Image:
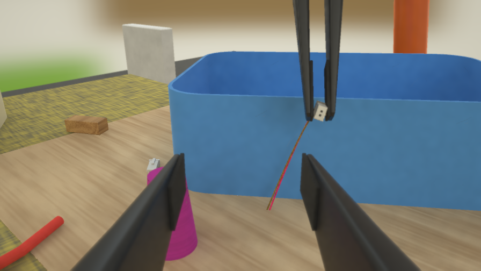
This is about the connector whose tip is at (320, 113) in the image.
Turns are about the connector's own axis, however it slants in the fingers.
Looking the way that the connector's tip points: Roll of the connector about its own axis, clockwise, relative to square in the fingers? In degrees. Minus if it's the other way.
-19.8
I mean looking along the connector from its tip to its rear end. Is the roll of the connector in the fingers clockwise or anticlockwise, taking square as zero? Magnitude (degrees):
Clockwise, 19.8 degrees
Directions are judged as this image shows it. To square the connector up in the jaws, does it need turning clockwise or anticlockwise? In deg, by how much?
Anticlockwise, 19.8 degrees
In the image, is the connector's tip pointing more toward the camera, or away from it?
Toward
